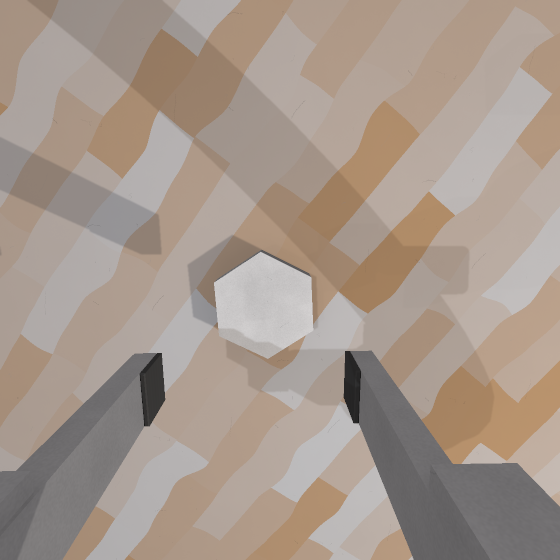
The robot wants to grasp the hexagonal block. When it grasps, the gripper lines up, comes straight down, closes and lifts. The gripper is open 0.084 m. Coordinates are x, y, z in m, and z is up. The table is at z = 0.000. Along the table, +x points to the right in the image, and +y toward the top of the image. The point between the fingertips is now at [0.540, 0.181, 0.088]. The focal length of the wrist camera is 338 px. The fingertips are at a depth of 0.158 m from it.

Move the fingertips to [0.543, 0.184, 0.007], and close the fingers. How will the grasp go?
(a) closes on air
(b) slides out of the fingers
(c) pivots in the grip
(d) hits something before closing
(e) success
e
